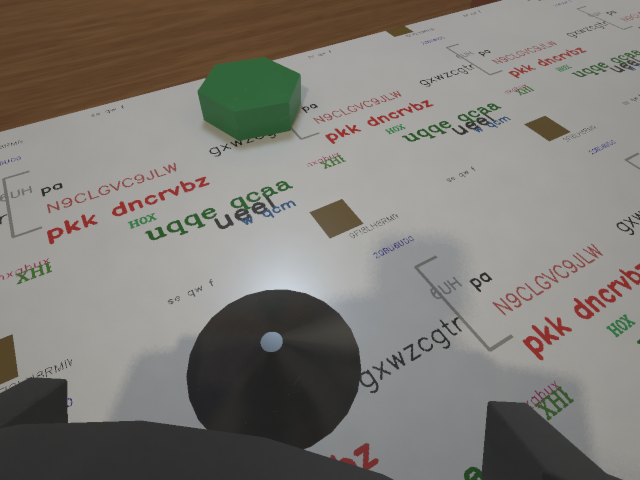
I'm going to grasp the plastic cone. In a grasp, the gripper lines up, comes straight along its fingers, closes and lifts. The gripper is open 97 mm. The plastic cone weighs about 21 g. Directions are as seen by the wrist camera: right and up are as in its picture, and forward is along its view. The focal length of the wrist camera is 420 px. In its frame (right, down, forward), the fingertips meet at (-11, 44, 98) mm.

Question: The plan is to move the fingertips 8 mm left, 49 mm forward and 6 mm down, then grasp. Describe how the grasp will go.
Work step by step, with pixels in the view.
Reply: Open fingertips: (129, 376) and (406, 390)
Their height above the table: 12 mm
Way in: clear.
The fingers overlap it by 2 mm from their tips.
They meet a corner or a slope.
That's too steep for friction to hold.
Answer: It slips out as the fingers close.
